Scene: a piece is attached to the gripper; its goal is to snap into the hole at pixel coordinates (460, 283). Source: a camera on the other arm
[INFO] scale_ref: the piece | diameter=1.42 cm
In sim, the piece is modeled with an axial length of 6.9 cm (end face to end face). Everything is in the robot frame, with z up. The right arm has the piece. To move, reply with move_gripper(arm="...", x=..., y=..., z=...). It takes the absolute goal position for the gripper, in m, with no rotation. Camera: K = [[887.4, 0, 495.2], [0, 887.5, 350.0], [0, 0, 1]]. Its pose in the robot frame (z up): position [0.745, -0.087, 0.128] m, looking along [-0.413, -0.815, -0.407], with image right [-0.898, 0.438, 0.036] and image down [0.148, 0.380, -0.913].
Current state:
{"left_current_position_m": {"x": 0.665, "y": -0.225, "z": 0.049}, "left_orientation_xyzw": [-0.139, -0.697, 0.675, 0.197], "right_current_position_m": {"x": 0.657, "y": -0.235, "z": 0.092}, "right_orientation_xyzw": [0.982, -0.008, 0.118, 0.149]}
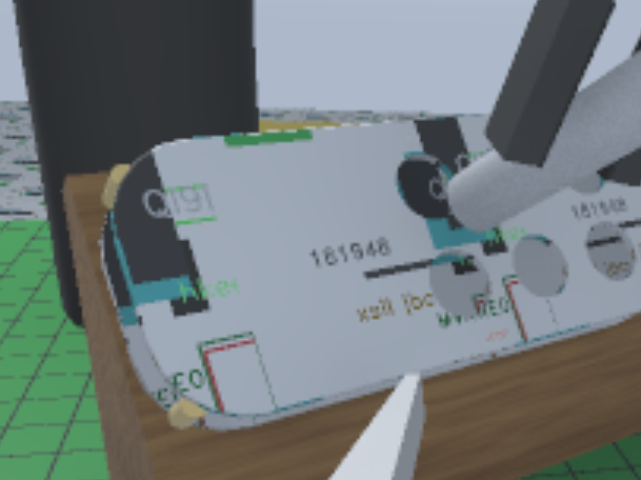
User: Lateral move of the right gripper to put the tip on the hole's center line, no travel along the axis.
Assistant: move_gripper(arm="right", x=0.661, y=-0.225, z=0.079)
